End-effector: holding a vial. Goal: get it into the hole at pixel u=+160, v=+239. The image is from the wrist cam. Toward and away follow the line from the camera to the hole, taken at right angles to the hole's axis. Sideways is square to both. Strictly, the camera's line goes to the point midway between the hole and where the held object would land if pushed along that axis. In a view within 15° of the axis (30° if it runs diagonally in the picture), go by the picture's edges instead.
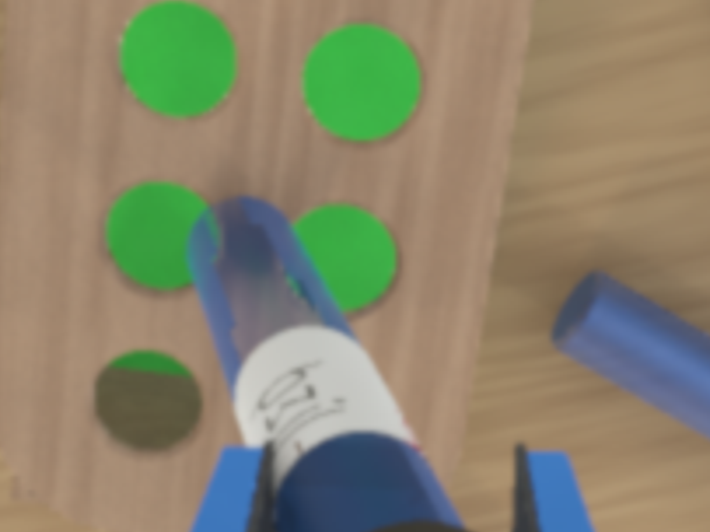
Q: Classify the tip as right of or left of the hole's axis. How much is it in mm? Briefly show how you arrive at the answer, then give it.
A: Tip at (241, 248), hole at (160, 239)
Gap along the axis ≈ 1.3 mm
Pushed straight in, it lands at (242, 244)
Its miss has a component of 77.5 px right
Scale that way ≈ 8.63 px/mm
Offset = 77.5 / 8.63 = 9.0 mm
Answer: 9.0 mm right
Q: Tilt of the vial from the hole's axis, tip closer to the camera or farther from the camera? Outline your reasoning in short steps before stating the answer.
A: Tip at (241, 248)
50 mm back along its center line: (307, 396)
If it were straight, that would be at (190, 405)
The difference has a component of 47.1 px closer to the camera
At about 10.49 px/mm, that's 47.1 / 10.49 = 4.5 mm
Its back end leans asin(4.5 / 50) = 5° that way, so its tip points farther from the camera
Answer: Farther
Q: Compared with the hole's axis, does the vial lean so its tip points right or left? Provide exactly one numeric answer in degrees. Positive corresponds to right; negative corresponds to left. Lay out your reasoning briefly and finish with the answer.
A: Tip at (241, 248)
50 mm back along its center line: (307, 396)
If it were straight, that would be at (190, 405)
The difference has a component of 105.1 px right
At about 11.25 px/mm, that's 105.1 / 11.25 = 9.3 mm
Its back end leans asin(9.3 / 50) = 11° that way, so its tip points left
Answer: -11
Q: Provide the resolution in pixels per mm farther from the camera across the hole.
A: 8.2
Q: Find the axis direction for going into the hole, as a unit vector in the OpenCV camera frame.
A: [0.03, -0.35, 0.94]
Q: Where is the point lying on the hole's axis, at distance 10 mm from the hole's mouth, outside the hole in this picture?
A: (148, 263)
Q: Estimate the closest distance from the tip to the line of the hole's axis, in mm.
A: 9.5
